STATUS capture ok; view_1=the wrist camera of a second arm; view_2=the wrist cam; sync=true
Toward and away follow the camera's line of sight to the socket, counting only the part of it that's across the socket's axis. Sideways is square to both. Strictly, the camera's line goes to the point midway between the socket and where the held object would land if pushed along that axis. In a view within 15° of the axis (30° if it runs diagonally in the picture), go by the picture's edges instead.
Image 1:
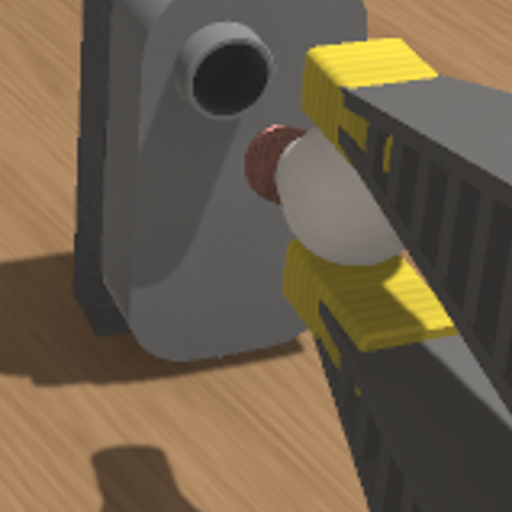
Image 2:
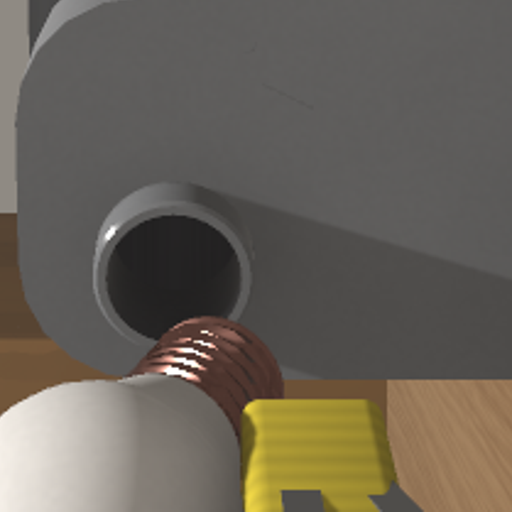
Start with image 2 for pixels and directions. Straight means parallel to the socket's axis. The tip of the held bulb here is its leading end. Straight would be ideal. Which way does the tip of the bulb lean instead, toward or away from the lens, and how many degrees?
Away from the lens, 2°
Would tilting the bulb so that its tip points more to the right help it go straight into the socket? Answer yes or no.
no
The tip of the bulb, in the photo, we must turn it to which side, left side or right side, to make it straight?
left
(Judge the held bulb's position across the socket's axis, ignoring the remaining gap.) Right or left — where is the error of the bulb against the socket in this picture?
Right
